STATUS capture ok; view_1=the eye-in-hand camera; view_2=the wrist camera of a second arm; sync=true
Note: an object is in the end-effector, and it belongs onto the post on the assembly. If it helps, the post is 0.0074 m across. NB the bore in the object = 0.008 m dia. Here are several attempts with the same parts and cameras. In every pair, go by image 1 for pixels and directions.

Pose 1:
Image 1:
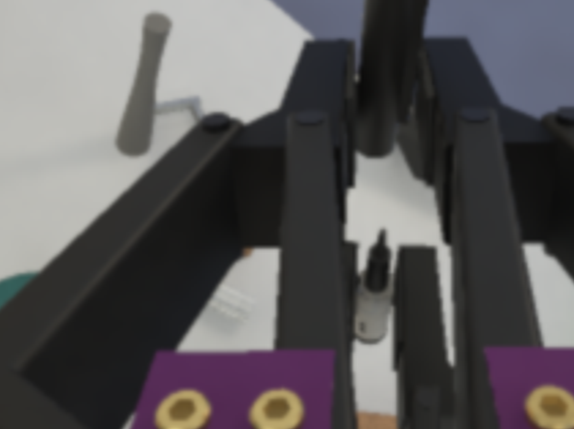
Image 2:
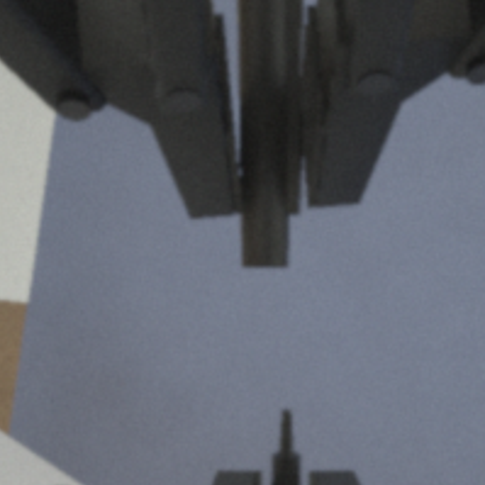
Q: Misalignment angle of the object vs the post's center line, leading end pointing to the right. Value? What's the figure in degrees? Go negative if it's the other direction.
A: -0.2
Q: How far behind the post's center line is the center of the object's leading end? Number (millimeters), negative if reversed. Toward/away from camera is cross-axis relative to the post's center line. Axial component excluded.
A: 5
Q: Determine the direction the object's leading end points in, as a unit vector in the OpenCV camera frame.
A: [-0.06, 0.69, 0.72]

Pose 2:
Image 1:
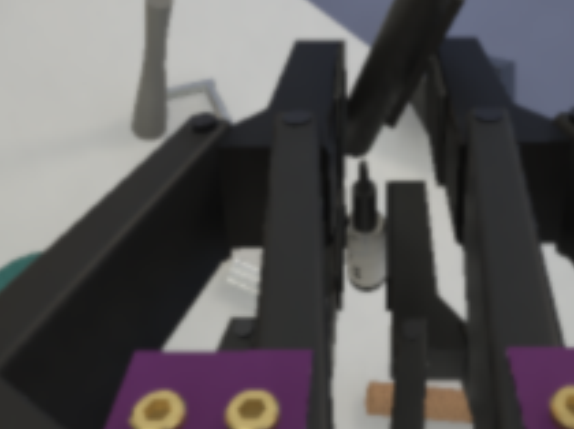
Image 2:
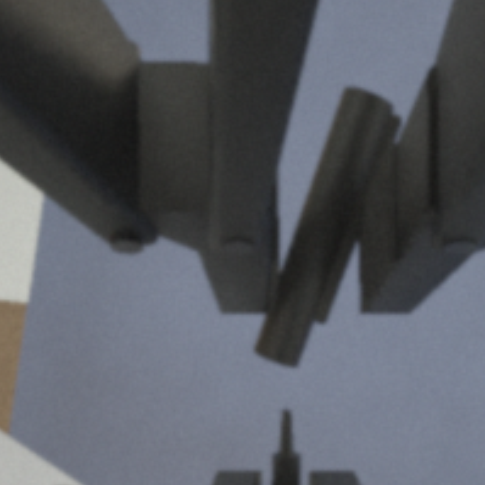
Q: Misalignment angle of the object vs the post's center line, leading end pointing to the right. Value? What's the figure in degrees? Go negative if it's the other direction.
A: -19.9
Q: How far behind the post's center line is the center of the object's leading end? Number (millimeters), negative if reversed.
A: -3
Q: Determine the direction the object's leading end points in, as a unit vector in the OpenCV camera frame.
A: [-0.32, 0.67, 0.67]

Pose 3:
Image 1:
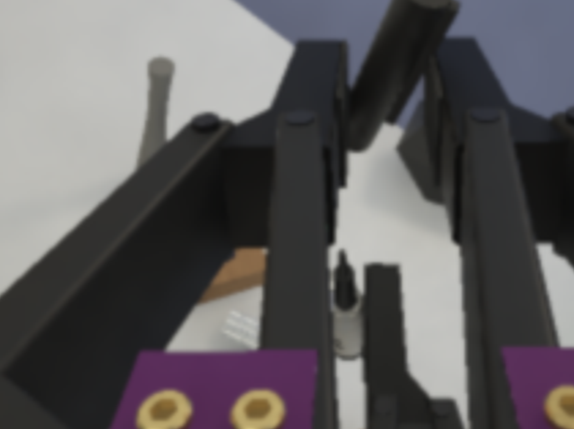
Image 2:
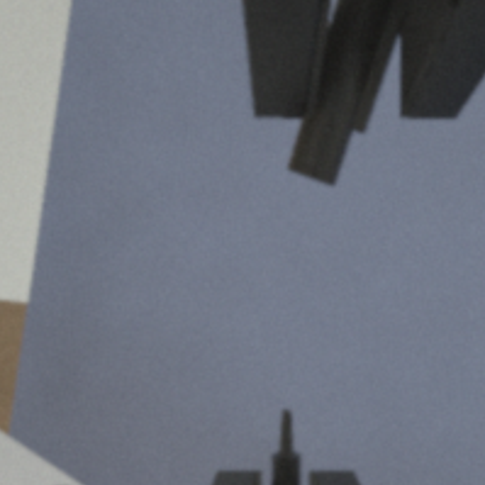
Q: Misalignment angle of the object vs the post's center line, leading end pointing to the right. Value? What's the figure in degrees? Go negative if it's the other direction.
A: -16.9
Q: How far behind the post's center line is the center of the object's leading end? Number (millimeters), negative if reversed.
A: 1
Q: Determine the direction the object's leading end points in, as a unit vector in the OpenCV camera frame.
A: [-0.28, 0.59, 0.76]
